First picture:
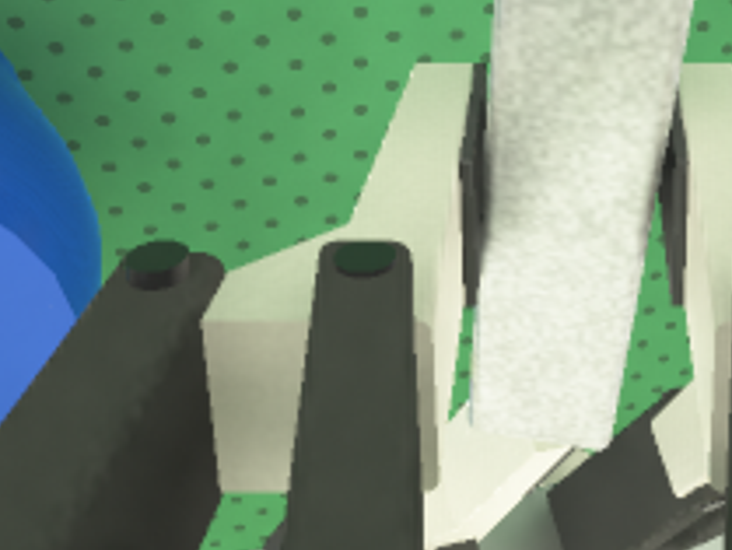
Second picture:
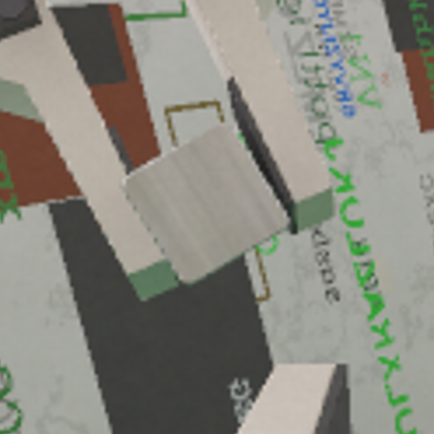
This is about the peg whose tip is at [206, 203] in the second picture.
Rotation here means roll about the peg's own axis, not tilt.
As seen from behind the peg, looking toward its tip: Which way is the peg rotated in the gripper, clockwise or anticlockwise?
Clockwise

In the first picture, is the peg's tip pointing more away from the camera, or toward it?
Away
